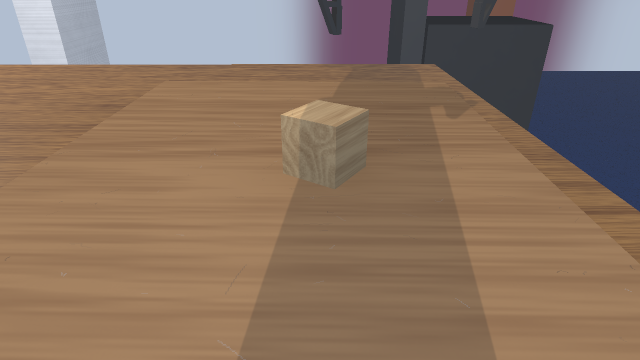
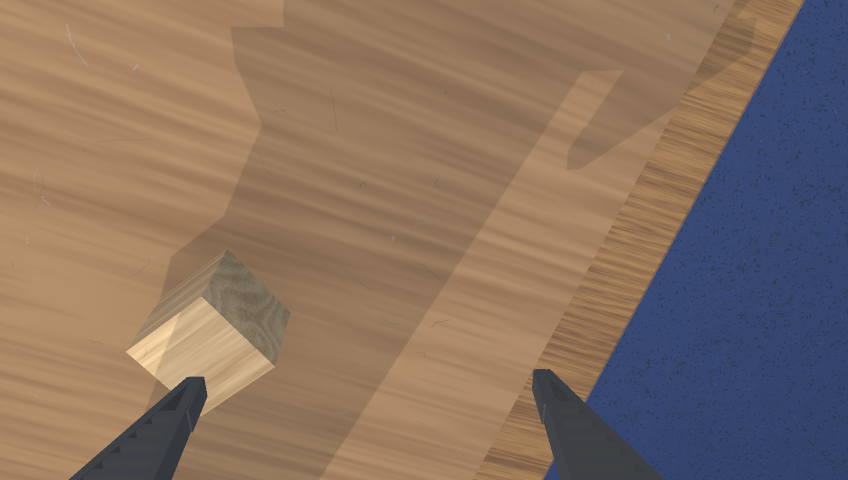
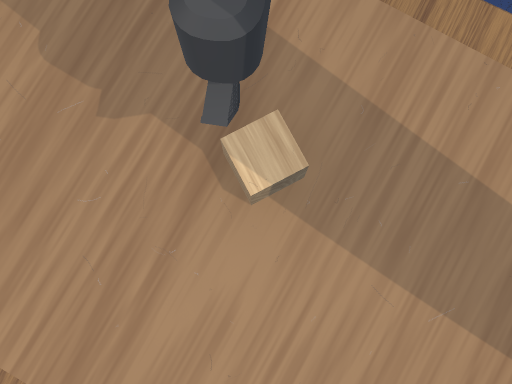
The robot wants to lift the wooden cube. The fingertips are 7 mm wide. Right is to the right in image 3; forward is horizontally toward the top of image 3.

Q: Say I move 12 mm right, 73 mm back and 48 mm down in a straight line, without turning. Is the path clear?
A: Yes
